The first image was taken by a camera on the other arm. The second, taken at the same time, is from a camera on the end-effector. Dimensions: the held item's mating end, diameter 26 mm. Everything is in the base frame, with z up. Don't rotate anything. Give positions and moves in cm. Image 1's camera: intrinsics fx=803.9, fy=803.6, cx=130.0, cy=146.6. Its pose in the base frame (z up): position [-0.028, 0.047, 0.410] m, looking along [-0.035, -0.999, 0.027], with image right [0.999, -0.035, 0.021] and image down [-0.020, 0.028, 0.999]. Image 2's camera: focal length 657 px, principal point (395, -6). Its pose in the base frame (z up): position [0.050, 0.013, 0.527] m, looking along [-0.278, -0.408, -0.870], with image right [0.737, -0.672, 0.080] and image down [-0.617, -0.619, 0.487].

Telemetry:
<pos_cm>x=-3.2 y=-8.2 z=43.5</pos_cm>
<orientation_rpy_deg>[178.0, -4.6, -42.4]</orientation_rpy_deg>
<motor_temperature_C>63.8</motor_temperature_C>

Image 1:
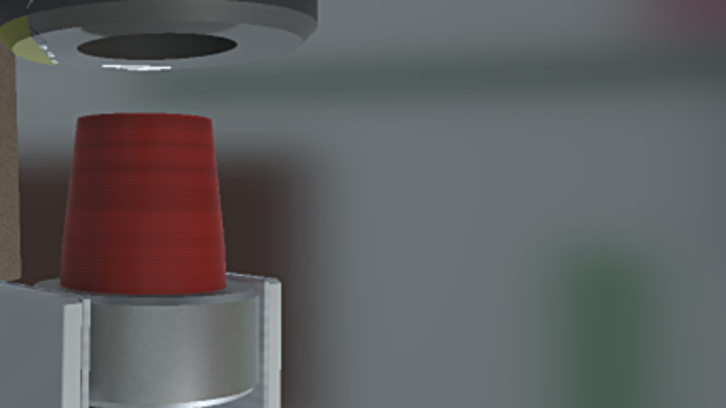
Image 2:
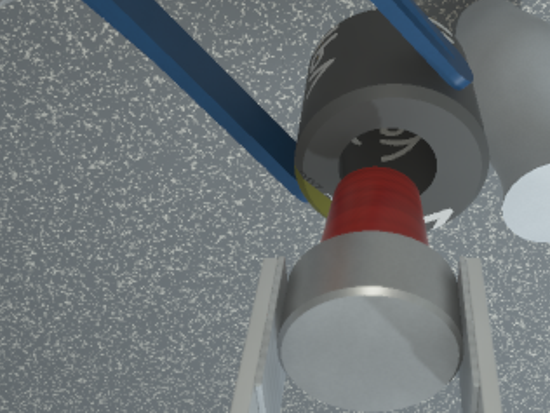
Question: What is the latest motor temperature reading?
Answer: 63.8 C
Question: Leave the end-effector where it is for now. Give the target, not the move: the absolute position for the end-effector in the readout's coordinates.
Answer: x=-3.2 y=-8.2 z=43.5
